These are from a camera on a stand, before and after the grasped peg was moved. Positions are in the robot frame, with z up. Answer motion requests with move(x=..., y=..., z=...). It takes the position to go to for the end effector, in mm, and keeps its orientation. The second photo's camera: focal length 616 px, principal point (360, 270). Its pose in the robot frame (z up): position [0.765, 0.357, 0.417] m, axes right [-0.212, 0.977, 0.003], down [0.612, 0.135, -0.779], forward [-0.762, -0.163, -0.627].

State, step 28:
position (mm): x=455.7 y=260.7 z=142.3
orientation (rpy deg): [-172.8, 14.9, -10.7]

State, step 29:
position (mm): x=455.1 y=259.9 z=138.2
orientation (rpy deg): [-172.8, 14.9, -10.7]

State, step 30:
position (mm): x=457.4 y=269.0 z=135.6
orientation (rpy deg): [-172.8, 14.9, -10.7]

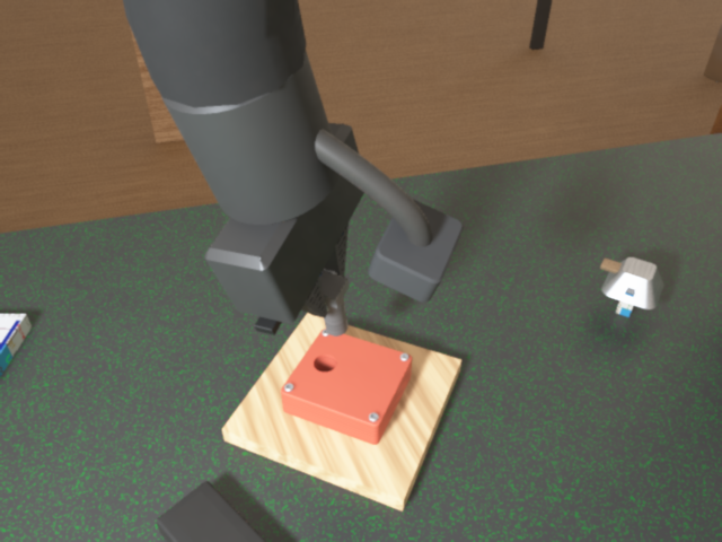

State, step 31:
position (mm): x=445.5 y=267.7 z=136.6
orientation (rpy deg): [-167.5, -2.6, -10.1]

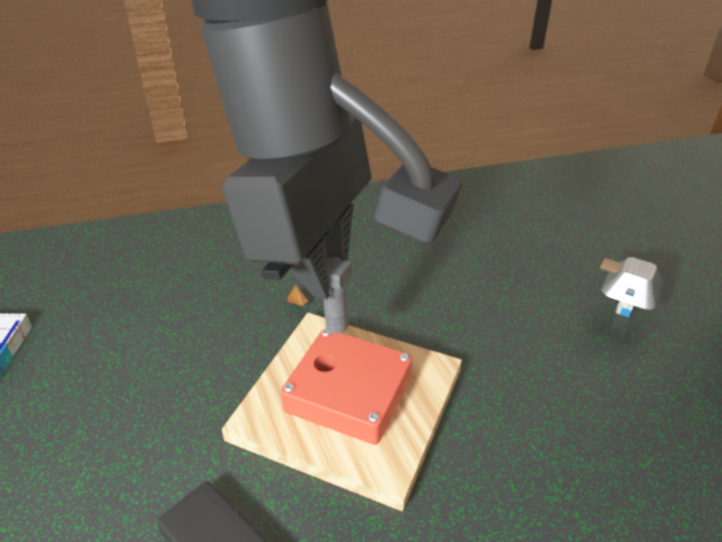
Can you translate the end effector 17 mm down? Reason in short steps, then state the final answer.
Now at x=445.5 y=267.7 z=136.6
Move by x=0.0 y=0.0 z=-17.0
x: 445.5 + 0.0 = 445.5
y: 267.7 + 0.0 = 267.7
z: 136.6 - 17.0 = 119.6
=> move(x=445.5, y=267.7, z=119.6)

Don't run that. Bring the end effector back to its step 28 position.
move(x=455.7, y=260.7, z=142.3)

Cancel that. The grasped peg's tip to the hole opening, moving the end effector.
move(x=456.0, y=260.4, z=107.7)
